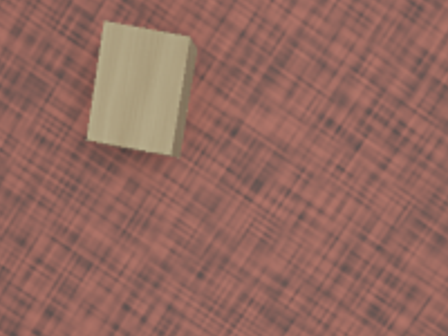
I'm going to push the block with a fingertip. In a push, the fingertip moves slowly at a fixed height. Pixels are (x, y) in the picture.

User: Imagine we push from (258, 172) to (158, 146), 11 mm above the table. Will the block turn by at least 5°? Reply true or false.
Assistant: true
